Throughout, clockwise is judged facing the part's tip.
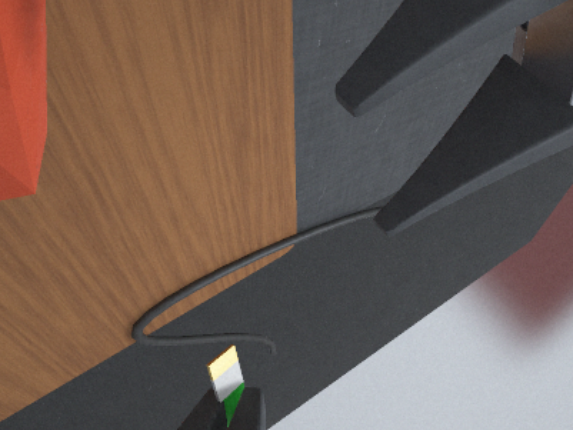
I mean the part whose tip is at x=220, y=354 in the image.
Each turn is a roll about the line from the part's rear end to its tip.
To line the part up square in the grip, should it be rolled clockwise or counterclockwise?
counterclockwise

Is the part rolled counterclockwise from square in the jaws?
no
